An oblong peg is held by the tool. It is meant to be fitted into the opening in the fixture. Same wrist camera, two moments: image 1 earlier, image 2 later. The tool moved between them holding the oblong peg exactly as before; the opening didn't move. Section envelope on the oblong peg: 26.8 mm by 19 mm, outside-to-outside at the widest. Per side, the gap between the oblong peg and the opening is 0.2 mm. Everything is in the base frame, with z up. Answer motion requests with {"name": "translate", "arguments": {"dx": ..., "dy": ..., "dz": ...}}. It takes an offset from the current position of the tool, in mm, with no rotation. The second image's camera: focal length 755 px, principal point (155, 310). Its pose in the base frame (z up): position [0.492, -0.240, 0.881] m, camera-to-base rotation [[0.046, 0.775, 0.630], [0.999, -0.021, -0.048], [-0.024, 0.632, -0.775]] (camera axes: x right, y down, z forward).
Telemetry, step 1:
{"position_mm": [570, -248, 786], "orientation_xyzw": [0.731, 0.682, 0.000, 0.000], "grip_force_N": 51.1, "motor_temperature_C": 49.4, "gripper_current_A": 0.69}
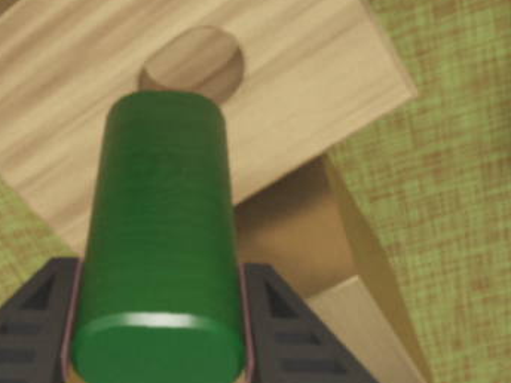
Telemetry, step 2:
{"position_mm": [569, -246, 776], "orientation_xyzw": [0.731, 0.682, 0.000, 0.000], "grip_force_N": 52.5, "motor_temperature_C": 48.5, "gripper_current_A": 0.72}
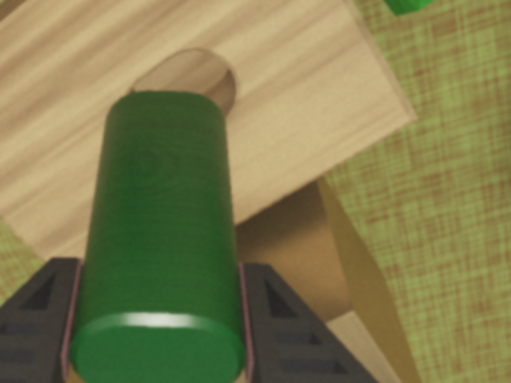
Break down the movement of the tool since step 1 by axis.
[-1, 2, -10]
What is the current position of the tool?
[569, -246, 776]
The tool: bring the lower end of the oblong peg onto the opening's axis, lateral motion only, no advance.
{"name": "translate", "arguments": {"dx": 0, "dy": 3, "dz": 0}}
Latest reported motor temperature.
48.5 C
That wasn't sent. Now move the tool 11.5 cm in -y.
{"name": "translate", "arguments": {"dx": 0, "dy": -115, "dz": 0}}
